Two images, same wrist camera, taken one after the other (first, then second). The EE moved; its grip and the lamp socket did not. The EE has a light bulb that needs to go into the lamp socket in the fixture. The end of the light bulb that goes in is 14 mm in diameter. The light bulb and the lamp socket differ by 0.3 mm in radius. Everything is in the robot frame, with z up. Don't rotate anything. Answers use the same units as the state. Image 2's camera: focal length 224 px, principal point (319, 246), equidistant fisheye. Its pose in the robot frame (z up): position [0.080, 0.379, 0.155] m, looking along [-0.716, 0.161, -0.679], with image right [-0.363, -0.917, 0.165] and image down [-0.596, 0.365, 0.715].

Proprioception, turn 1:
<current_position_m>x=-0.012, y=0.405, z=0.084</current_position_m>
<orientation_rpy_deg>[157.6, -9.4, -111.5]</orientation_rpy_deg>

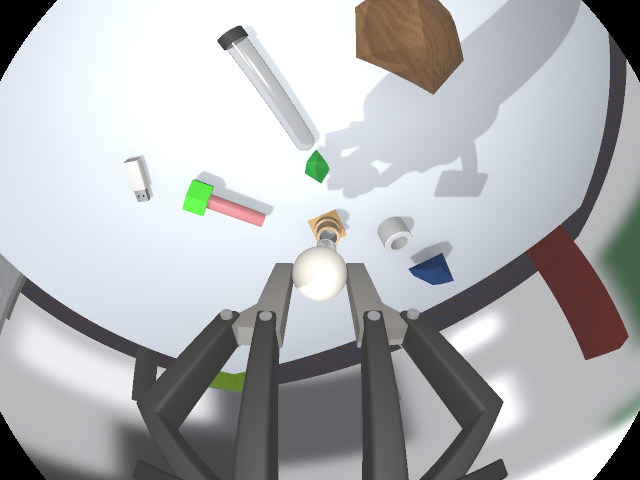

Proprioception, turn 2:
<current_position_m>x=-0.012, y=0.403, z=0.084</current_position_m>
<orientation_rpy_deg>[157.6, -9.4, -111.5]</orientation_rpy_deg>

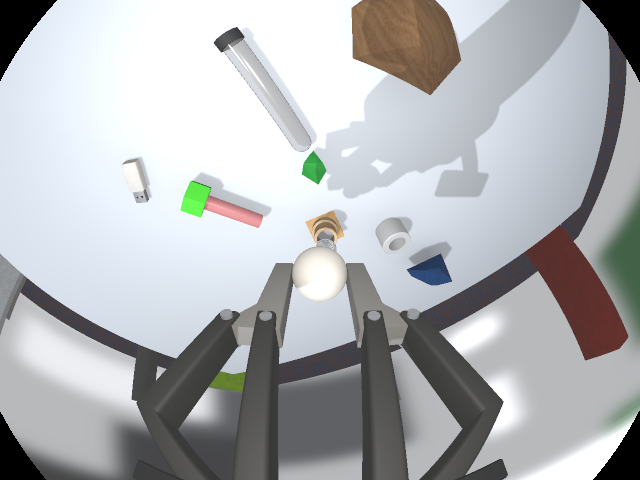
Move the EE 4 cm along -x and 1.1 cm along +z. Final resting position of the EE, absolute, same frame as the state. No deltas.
x=-0.052, y=0.403, z=0.095
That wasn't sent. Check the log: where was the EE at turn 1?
x=-0.012, y=0.405, z=0.084
